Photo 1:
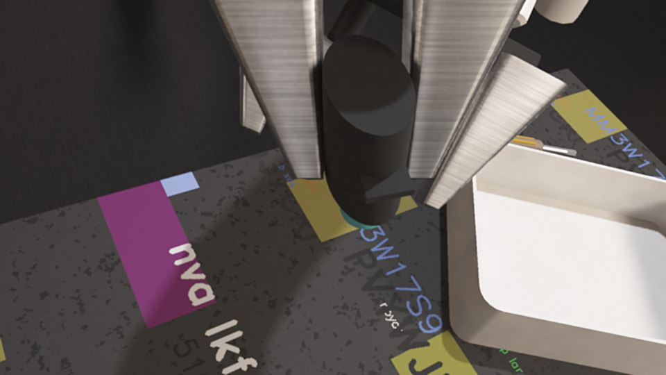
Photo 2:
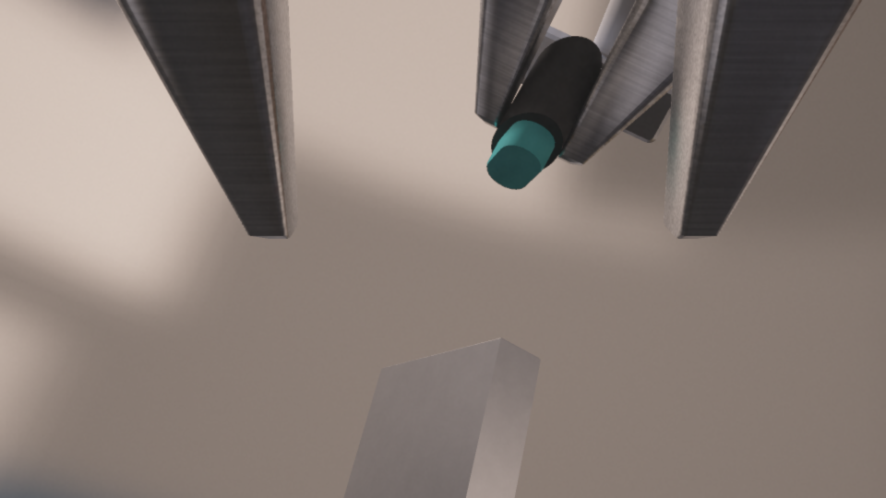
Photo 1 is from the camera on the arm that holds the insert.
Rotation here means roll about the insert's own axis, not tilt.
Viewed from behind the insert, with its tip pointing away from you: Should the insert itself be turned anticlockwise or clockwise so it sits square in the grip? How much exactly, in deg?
13° clockwise
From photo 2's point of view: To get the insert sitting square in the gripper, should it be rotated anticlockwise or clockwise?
Anticlockwise
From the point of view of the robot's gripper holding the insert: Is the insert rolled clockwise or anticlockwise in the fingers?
Anticlockwise
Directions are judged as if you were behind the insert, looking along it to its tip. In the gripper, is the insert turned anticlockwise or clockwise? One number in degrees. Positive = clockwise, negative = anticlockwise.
-13
